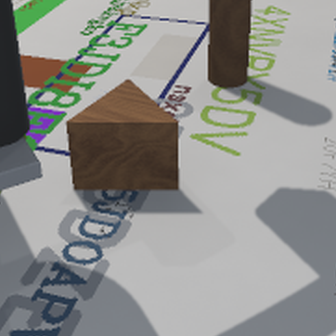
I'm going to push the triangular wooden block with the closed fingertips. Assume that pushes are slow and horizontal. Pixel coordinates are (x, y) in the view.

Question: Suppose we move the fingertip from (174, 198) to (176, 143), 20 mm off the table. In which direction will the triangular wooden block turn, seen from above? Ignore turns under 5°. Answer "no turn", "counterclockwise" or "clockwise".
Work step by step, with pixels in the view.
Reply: In the view, it goes mostly up.
The center of mass is at (126, 140). Projected to the push's height, it's at (125, 135).
The push's line passes right of the center of mass.
Pushing up, right of the center of mass, turns it counterclockwise.
Answer: counterclockwise
